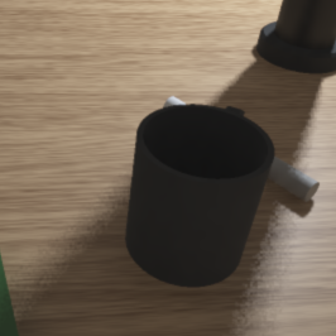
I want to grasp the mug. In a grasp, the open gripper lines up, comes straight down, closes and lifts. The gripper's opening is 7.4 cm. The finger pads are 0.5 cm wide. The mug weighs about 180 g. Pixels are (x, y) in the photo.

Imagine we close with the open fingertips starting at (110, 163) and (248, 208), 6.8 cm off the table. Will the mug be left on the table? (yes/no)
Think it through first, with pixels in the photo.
Way in: clear.
The fingers overlap it by 1.0 cm from their tips.
They meet a corner or a slope.
That's too steep for friction to hold.
Answer: yes
